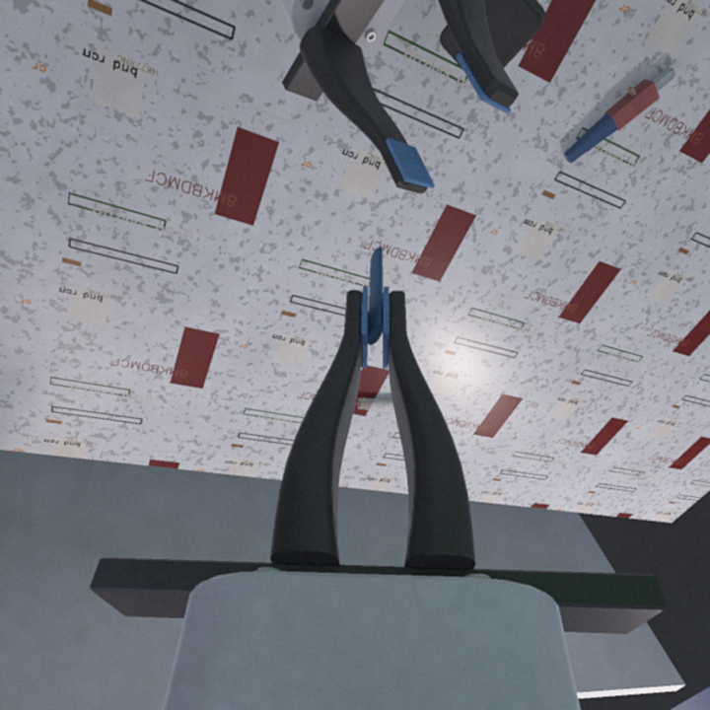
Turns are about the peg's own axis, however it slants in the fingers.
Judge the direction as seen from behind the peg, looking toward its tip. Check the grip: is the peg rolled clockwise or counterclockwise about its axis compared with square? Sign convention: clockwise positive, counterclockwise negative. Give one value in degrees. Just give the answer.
+23.8
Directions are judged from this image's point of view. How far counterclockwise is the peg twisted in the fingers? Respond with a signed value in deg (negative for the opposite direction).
-23.8
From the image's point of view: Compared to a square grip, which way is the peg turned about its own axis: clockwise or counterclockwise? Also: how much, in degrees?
clockwise, 23.8 degrees
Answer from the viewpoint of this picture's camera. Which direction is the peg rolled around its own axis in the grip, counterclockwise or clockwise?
clockwise
